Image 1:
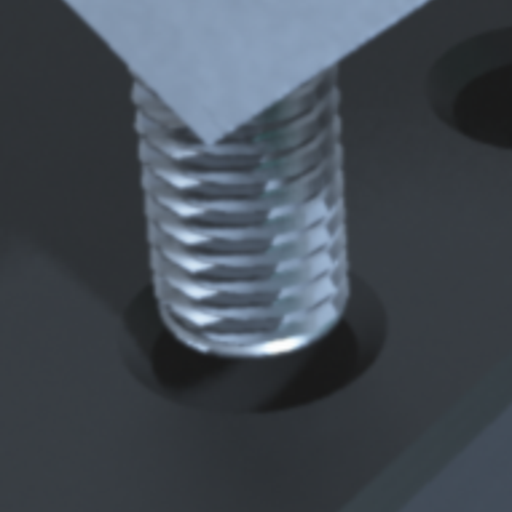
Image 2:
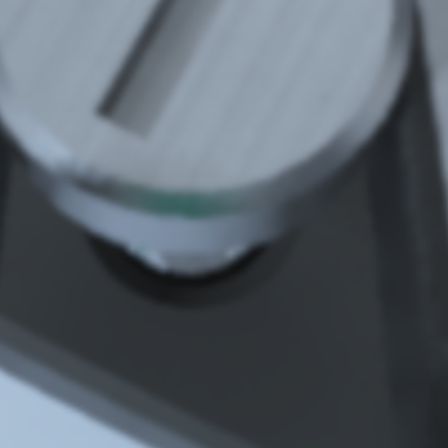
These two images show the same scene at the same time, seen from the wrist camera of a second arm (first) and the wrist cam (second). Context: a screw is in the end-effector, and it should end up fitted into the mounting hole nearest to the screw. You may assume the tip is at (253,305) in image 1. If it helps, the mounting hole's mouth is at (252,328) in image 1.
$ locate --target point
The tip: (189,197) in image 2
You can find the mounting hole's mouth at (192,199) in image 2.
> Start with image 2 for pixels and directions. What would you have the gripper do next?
It's lined up and straight, so slide it straight in.
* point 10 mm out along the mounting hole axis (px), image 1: (241,194)
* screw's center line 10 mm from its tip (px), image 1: (242,168)
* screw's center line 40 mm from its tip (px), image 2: (191,57)
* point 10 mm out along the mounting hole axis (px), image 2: (192,171)
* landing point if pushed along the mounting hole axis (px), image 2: (188,202)
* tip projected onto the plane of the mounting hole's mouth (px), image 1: (255,331)

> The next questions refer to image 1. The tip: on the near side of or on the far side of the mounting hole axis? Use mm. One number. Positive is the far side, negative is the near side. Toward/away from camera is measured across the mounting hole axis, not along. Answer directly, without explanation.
-0.3
